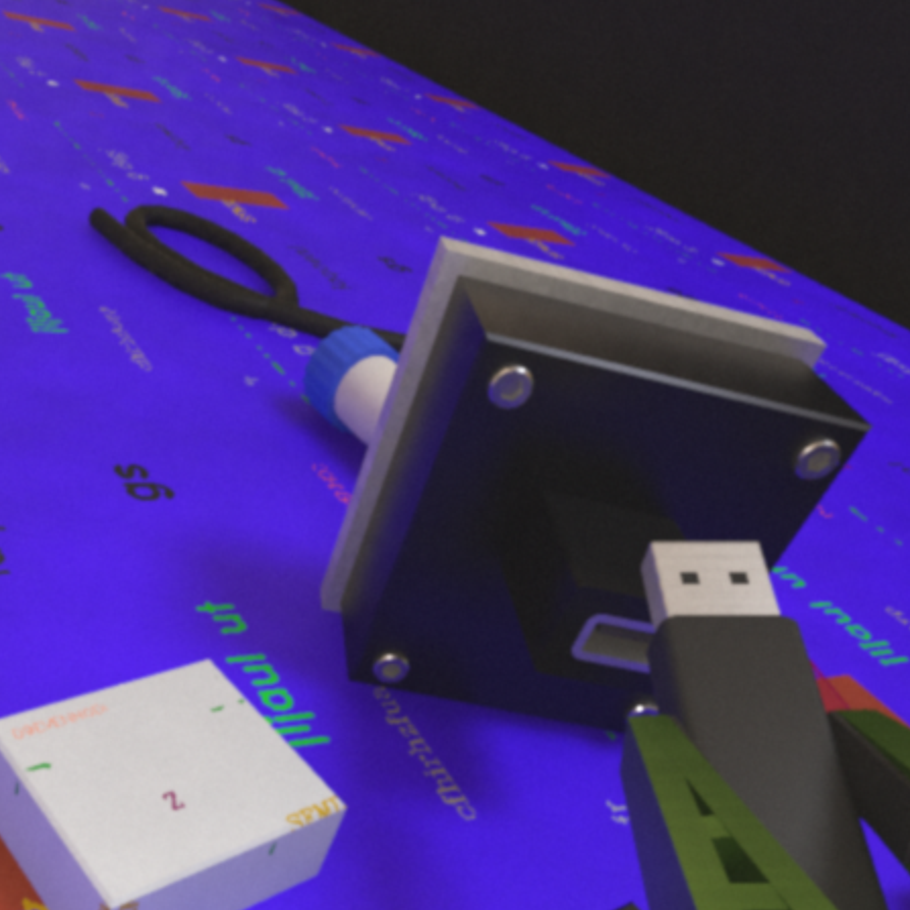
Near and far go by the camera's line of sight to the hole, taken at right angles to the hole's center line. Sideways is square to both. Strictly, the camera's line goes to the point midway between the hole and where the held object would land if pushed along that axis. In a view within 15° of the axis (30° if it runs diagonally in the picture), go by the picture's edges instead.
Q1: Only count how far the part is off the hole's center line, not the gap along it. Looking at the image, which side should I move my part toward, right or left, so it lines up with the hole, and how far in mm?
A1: Left, 11 mm

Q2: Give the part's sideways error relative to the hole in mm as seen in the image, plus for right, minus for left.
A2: +11 mm

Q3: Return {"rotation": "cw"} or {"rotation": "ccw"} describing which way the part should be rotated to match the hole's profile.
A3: {"rotation": "cw"}

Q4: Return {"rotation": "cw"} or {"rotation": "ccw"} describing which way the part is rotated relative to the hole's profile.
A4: {"rotation": "ccw"}

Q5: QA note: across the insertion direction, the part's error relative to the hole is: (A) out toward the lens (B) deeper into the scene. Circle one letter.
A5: A

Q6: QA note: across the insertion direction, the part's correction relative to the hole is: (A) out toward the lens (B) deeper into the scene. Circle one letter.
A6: B

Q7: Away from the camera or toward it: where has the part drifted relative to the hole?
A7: Toward it

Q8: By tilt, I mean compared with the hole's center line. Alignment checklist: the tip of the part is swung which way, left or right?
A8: right

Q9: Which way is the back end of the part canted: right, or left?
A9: It's canted left.

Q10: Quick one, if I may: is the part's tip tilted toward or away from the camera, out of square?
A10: Toward
